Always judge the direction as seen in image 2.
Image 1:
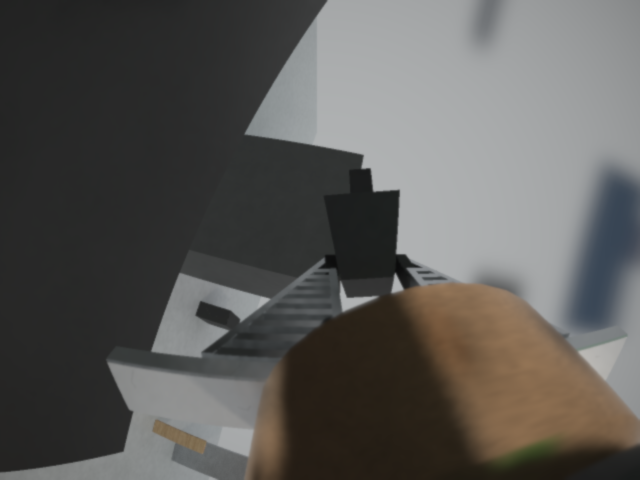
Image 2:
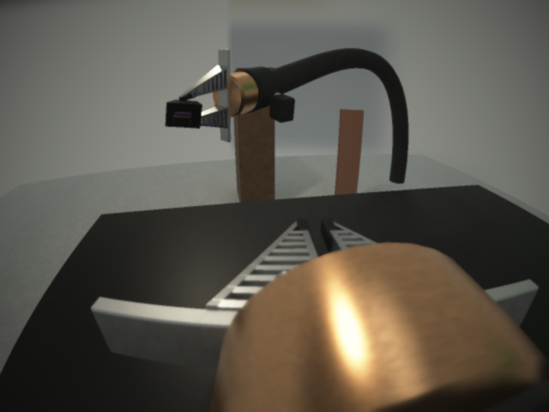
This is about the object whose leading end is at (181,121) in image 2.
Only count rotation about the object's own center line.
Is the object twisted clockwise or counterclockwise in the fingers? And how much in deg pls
Clockwise, 9 deg
